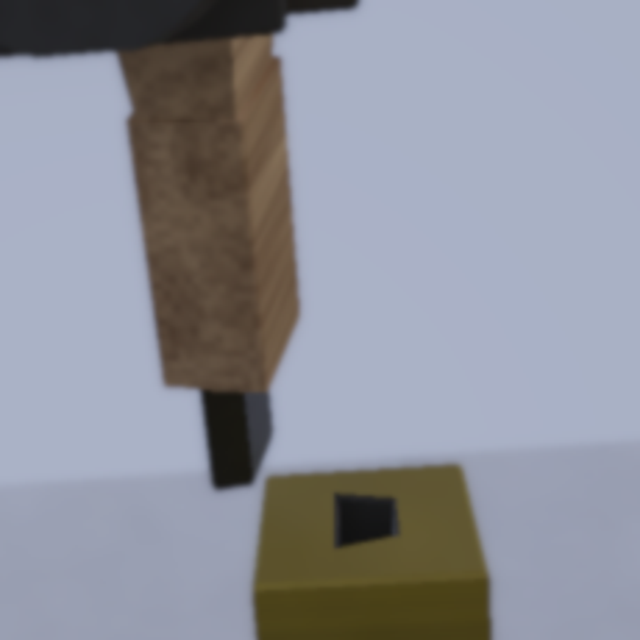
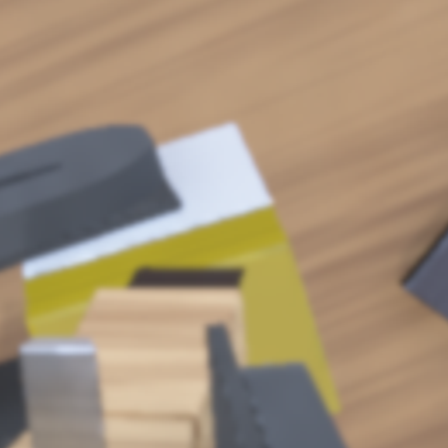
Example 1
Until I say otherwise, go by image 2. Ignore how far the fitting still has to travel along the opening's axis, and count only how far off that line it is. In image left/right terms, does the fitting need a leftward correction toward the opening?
Yes

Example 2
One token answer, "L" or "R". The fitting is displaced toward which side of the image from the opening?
R

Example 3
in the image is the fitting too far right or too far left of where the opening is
too far right

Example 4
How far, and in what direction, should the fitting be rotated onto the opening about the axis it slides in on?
12 degrees counterclockwise

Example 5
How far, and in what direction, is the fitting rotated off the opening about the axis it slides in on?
12 degrees clockwise

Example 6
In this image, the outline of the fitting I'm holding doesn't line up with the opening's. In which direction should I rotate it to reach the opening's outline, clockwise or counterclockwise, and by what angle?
Counterclockwise, 12°.

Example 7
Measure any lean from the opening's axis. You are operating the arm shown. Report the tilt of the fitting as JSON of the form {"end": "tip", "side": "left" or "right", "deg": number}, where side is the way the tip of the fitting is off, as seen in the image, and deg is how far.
{"end": "tip", "side": "right", "deg": 16}

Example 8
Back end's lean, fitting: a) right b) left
b

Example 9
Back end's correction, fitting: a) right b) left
a

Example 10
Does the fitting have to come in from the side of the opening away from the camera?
No

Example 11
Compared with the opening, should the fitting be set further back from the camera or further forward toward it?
Further back

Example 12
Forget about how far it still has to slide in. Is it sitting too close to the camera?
Yes
